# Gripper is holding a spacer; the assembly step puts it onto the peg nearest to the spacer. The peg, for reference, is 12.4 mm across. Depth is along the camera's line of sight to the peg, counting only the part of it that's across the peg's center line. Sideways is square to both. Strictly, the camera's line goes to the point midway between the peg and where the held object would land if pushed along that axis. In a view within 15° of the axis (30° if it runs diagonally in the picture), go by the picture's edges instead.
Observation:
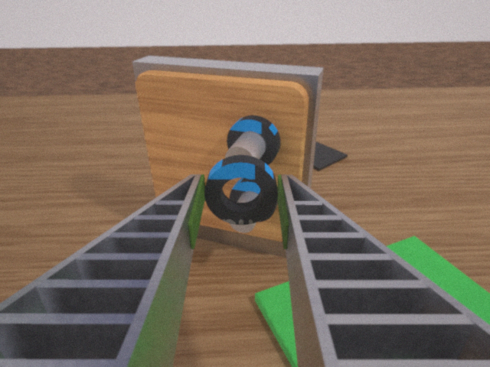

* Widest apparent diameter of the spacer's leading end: 70 px
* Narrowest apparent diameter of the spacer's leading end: 60 px

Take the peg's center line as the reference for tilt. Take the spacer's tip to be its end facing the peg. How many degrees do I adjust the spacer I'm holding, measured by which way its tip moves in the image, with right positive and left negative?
14°
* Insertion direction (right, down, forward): [0.31, -0.50, 0.81]

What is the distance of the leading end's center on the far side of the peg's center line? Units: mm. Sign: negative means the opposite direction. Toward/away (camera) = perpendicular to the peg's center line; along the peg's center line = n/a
-7.7

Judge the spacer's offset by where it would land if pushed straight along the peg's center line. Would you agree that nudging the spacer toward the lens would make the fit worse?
Yes
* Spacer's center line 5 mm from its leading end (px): (241, 194)
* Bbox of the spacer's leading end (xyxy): [206, 154, 276, 214]
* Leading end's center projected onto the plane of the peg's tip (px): (261, 156)
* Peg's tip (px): (239, 161)
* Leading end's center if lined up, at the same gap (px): (217, 190)
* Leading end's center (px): (241, 186)

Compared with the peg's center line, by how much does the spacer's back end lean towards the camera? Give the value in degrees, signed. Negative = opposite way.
11

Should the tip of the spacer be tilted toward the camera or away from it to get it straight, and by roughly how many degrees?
Toward the camera, 11°
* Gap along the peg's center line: 22.7 mm
